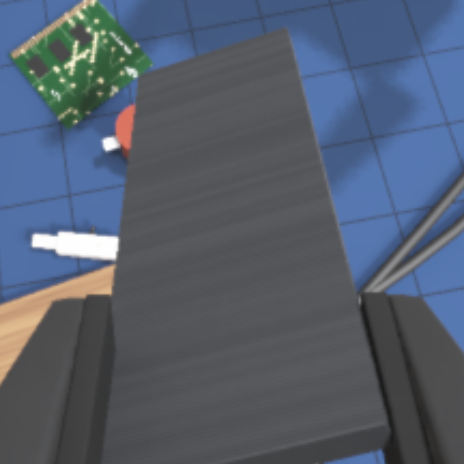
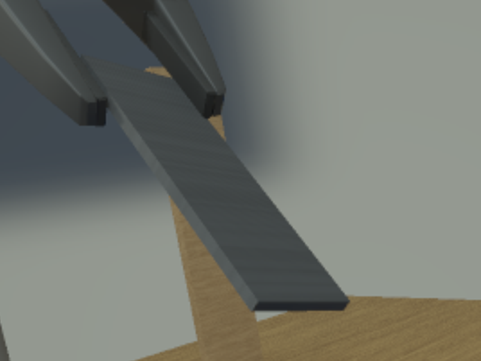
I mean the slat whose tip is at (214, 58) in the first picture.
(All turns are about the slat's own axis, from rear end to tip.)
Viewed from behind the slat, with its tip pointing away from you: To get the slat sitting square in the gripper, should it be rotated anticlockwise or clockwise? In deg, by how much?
clockwise, 17°
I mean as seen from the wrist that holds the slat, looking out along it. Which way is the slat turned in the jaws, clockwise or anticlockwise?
anticlockwise
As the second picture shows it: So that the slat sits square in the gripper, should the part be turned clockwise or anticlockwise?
anticlockwise
